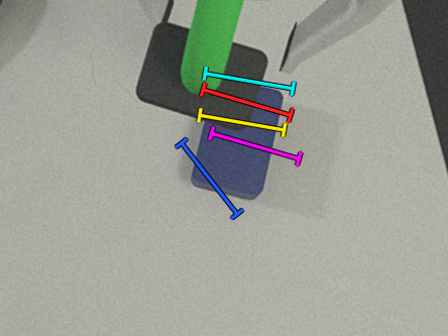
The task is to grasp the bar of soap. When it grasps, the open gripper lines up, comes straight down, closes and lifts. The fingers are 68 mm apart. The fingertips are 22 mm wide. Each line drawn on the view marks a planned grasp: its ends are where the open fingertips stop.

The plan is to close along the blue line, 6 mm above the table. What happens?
It slips out as the fingers close.
